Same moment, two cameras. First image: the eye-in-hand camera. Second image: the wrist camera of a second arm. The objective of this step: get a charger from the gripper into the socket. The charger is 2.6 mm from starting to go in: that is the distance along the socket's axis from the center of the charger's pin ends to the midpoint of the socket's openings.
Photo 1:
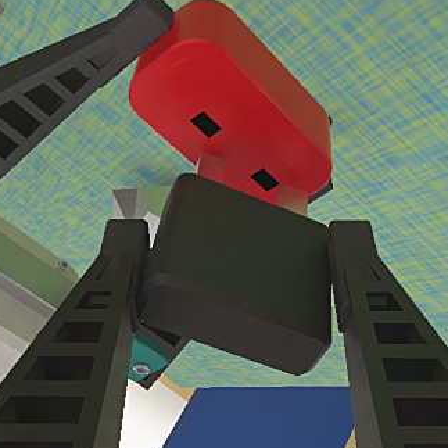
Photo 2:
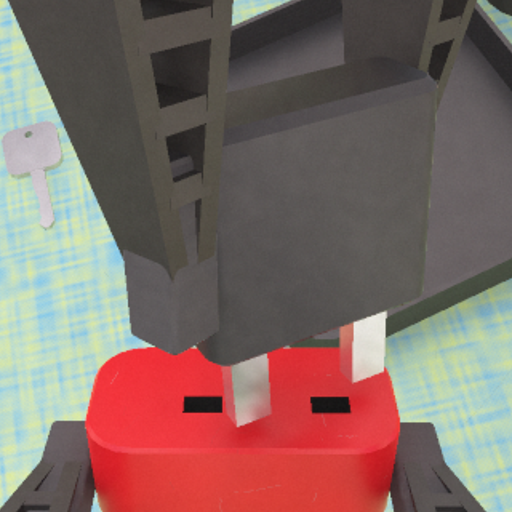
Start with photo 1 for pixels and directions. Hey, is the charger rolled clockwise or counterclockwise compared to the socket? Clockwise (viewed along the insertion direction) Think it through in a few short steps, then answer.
Across its tip, its midline runs from (199, 156) to (304, 197)
Matched to the socket, that would run from (214, 139) to (288, 213)
So it's rolled about 26° counterclockwise
=> counterclockwise
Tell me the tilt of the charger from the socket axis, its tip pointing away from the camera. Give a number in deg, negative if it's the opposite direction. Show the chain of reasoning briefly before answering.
If it were straight, the charger would be seen about 40° from end-on
It's seen about 36° from end-on
Its tail end leans 40 - 36 = 4° towards the camera, so its tip points away from the camera
=> 4
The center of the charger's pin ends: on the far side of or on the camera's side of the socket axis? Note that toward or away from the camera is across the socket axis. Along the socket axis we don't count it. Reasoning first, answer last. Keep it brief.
Photo 1: tip at (252, 177), socket at (236, 153)
Photo 2: tip at (306, 394), socket at (266, 404)
Let g be the gap along the axis, d the offset away from photo 1's camera, and s the offset to the right in photo 1
s ≈ 4.5 mm
In photo 1 it looks 5.5 mm out along the axis: 0.61 g + 0.79 d - 0.02 s = 5.5
In photo 2 it looks 1.9 mm out along the axis: 0.75 g - 0.44 d + 0.48 s = 1.9
Solving: g = 2.6 mm, d = 5.1 mm
=> far side
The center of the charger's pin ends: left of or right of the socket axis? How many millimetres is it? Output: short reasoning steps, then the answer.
Tip at (252, 177), socket at (236, 153)
Gap along the axis ≈ 2.6 mm
Pushed straight in, it lands at (253, 170)
Its miss has a component of 18.3 px right
Scale that way ≈ 4.03 px/mm
Offset = 18.3 / 4.03 = 4.5 mm
=> right, 4.5 mm
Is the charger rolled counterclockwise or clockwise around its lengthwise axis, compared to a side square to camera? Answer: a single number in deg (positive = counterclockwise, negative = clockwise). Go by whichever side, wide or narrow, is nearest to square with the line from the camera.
-17
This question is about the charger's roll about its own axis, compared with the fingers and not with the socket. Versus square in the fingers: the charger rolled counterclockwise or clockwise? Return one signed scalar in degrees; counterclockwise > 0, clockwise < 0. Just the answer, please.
-22
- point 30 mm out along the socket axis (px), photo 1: (227, 239)
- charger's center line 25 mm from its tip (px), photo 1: (244, 243)
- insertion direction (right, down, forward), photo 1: [0.07, -0.68, 0.73]
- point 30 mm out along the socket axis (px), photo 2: (270, 252)
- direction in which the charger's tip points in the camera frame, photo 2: [0.08, 0.79, 0.61]
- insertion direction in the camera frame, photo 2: [0.00, 0.77, 0.63]
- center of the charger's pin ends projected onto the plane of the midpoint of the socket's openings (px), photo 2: (306, 406)
